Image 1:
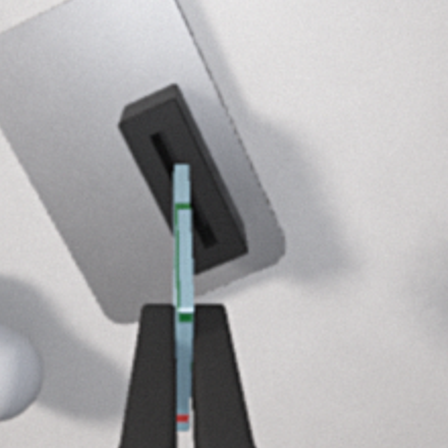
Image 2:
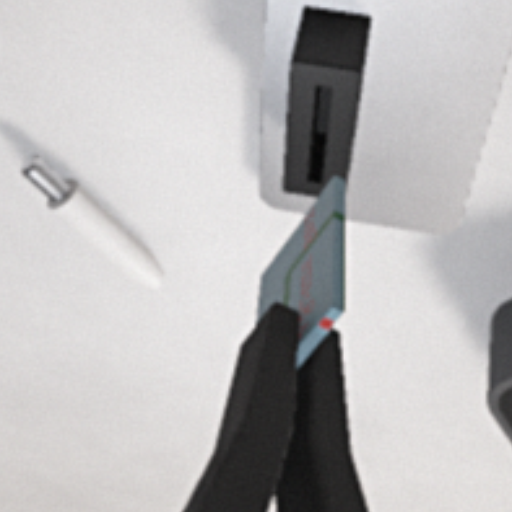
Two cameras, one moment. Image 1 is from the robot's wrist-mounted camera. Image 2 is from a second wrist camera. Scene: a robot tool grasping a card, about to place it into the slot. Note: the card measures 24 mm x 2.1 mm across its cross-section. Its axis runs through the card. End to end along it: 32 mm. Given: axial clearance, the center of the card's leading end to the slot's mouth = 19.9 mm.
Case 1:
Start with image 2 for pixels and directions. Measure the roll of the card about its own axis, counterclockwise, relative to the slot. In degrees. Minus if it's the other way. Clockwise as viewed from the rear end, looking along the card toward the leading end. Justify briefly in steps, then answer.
Across its leading end, its midline runs from (296, 226) to (307, 232)
Matched to the slot, that would run from (295, 228) to (307, 229)
So it's rolled about 26° clockwise
Answer: -26

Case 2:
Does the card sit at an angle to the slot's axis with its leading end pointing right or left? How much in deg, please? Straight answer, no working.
4° left

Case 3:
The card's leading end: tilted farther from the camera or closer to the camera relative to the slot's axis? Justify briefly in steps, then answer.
Leading end at (301, 229)
20 mm back along its center line: (296, 308)
If it were straight, that would be at (281, 330)
The difference has a component of 20.0 px closer to the camera
At about 3.56 px/mm, that's 20.0 / 3.56 = 5.6 mm
Its rear end leans asin(5.6 / 20) = 16° that way, so its leading end points farther from the camera
Answer: farther
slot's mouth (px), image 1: (184, 191)
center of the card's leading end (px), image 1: (180, 225)
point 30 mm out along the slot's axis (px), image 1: (182, 255)
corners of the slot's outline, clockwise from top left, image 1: (148, 136), (163, 129), (219, 243), (205, 249)
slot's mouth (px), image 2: (319, 137)
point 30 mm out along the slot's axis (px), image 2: (292, 274)
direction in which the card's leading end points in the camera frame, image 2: [0.02, -0.62, 0.79]
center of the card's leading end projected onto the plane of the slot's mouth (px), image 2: (318, 141)
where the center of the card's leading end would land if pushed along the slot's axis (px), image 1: (182, 185)
